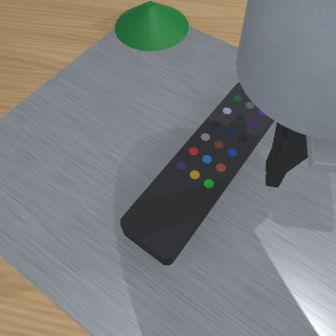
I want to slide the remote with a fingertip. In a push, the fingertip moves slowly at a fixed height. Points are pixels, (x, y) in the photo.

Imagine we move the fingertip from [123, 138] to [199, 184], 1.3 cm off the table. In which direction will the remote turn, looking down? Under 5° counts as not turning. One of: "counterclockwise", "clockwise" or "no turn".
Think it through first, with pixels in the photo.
In the photo, it goes mostly right.
The center of mass is at [209, 161].
The push's line passes below the center of mass.
Pushing right, below the center of mass, turns it counterclockwise.
Answer: counterclockwise
